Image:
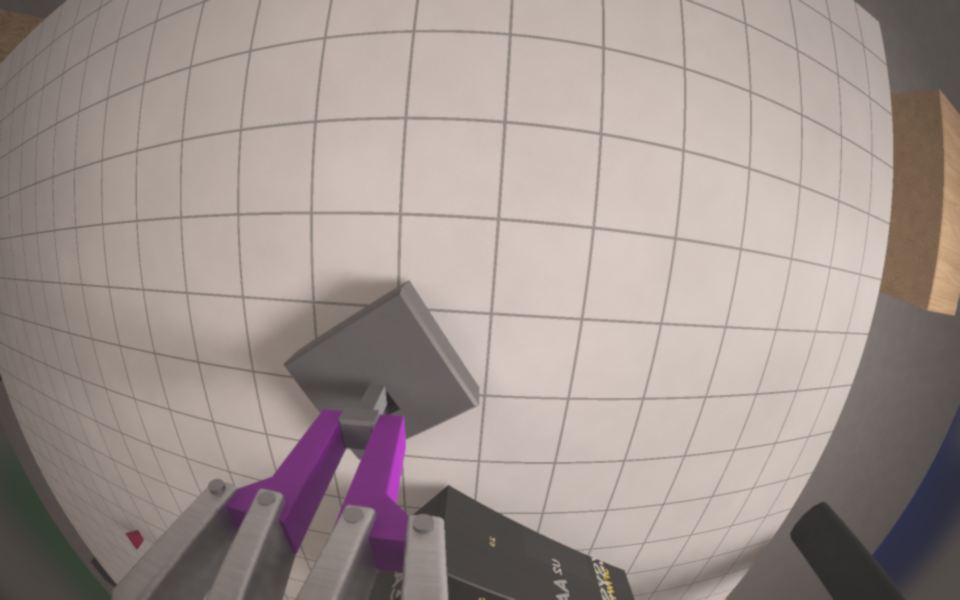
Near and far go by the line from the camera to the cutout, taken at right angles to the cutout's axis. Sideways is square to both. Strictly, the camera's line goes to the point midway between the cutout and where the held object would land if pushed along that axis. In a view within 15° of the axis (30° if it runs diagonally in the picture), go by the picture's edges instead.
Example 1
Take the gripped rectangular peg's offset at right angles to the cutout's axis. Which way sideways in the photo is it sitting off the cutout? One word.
left

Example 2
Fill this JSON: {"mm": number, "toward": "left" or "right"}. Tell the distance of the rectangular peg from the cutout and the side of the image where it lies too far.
{"mm": 4.2, "toward": "left"}

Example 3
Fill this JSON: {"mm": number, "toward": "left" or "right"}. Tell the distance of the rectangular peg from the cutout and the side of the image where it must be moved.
{"mm": 4.2, "toward": "right"}

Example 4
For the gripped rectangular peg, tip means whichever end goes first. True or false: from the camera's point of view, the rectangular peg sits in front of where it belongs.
True

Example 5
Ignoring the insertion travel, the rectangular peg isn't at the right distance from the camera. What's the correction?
Move it farther from the camera.

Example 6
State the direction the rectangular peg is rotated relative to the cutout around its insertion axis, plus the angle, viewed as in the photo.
clockwise, 32.0°
